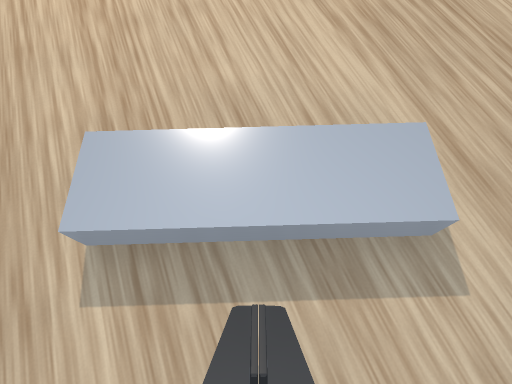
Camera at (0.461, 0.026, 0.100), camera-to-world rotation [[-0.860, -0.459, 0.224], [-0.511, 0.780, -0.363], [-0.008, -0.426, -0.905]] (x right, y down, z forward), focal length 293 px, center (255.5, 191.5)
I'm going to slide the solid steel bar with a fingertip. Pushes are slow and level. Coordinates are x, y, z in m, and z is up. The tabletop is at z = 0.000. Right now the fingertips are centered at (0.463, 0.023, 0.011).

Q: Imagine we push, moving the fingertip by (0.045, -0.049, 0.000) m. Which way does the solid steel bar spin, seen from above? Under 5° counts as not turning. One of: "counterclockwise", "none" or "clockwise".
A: clockwise

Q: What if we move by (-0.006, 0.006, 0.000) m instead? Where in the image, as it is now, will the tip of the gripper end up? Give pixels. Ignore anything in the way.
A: (268, 347)
